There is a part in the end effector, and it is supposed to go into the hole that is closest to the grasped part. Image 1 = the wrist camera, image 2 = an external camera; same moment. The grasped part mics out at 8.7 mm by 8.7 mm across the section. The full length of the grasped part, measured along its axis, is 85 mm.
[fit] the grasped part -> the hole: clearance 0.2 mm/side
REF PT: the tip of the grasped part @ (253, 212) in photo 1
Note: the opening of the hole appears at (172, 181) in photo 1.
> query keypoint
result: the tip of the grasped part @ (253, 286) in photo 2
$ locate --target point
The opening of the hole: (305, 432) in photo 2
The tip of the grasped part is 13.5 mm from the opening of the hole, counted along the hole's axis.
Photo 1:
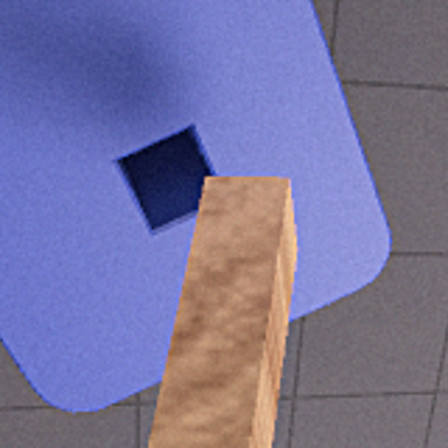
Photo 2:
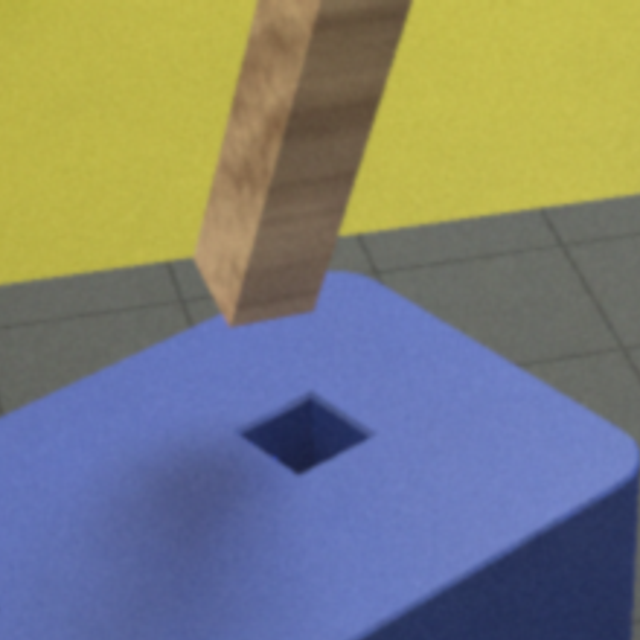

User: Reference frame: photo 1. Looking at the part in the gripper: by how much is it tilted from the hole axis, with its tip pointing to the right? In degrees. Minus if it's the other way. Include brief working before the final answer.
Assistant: Tip at (253, 212)
30 mm back along its center line: (220, 401)
If it were straight, that would be at (335, 361)
The difference has a component of 120.3 px to the left
At about 10.75 px/mm, that's 120.3 / 10.75 = 11.2 mm
Its tail end leans asin(11.2 / 30) = 22° that way, so its tip points to the right
=> +22

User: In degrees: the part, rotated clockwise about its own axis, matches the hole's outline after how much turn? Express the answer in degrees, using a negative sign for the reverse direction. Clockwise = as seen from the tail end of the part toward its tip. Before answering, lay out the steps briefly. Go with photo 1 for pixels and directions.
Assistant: Across its tip, its midline runs from (212, 211) to (293, 212)
Matched to the hole, that would run from (215, 220) to (291, 203)
So it's rolled about 15° clockwise
=> -15

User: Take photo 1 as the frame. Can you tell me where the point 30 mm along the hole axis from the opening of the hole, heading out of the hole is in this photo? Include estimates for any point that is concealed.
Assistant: (236, 316)

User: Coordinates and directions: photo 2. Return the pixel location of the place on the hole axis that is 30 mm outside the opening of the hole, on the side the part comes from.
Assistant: (288, 155)

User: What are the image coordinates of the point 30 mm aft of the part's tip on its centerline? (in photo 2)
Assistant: (318, 56)

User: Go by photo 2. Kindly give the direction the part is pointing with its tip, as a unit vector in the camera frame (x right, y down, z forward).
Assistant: [-0.30, 0.52, 0.80]

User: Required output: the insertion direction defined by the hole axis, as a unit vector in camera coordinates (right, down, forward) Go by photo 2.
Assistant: [-0.03, 0.75, 0.66]

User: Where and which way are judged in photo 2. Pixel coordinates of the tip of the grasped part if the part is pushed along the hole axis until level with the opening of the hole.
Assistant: (262, 404)

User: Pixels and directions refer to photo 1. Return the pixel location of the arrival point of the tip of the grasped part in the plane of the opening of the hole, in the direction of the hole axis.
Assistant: (223, 157)

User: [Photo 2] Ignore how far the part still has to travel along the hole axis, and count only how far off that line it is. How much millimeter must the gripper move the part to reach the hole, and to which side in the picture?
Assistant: 3.9 mm to the right
